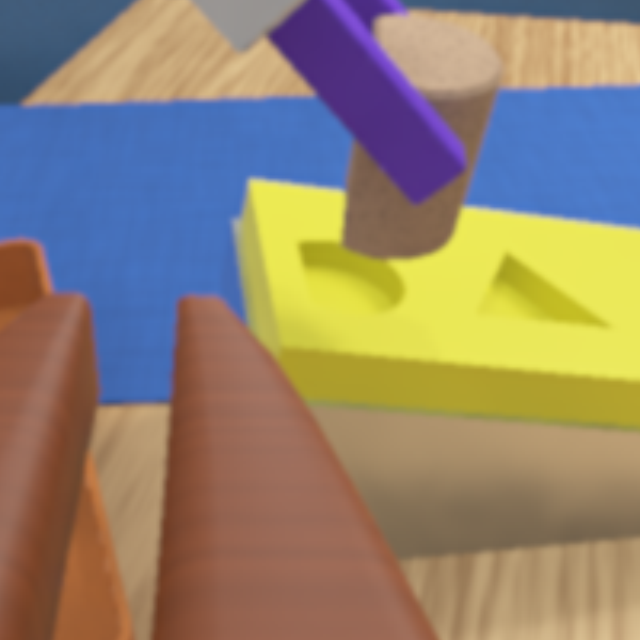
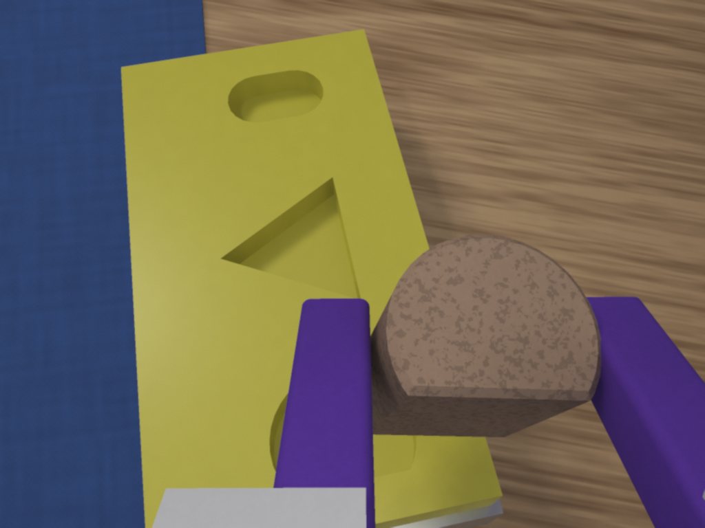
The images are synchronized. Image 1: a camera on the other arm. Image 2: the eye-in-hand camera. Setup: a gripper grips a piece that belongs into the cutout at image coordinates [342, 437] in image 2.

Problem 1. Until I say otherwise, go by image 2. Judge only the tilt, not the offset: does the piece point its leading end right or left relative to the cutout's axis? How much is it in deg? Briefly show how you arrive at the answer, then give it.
Leading end at [434, 389]
30 mm back along its center line: [477, 351]
If it were straight, that would be at [451, 334]
The difference has a component of 24.8 px right
At about 6.17 px/mm, that's 24.8 / 6.17 = 4.0 mm
Its back end leans asin(4.0 / 30) = 8° that way, so its leading end points left
Answer: left, 8 deg
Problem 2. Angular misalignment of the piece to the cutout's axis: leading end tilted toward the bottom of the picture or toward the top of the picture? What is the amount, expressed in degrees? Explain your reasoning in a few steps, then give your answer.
Leading end at [434, 389]
30 mm back along its center line: [477, 351]
If it were straight, that would be at [451, 334]
The difference has a component of 16.1 px toward the bottom of the picture
At about 5.8 px/mm, that's 16.1 / 5.8 = 2.8 mm
Its back end leans asin(2.8 / 30) = 5° that way, so its leading end points toward the top of the picture
Answer: up, 5 deg
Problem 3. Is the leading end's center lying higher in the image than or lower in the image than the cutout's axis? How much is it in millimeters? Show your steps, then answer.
Leading end at [434, 389], cutout at [342, 437]
Gap along the axis ≈ 28.6 mm
Pushed straight in, it lands at [423, 424]
Its miss has a component of 12.7 px toward the top of the picture
Scale that way ≈ 4.17 px/mm
Offset = 12.7 / 4.17 = 3.0 mm
Answer: higher, 3.0 mm
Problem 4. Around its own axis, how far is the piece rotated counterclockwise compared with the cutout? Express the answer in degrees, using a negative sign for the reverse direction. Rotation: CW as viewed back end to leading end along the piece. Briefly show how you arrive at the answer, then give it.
Across its leading end, its midline runs from [431, 334] to [436, 448]
Matched to the cutout, that would run from [420, 334] to [448, 447]
So it's rolled about 12° clockwise
Answer: -12
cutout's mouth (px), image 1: [341, 275]
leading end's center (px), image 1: [383, 218]
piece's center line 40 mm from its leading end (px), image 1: [420, 53]
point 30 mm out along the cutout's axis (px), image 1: [372, 173]
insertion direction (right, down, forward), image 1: [-0.19, 0.76, 0.62]
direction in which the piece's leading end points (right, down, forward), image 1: [-0.08, 0.69, 0.72]
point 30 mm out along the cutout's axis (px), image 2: [338, 402]
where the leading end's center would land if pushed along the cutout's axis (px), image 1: [351, 318]
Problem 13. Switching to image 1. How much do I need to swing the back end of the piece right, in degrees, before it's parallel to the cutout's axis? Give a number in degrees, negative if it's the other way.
4
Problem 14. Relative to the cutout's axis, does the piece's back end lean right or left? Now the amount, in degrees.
left, 4 deg
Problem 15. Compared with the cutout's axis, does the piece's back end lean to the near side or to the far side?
near side
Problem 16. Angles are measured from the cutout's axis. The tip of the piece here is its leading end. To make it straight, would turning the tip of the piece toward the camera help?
Yes
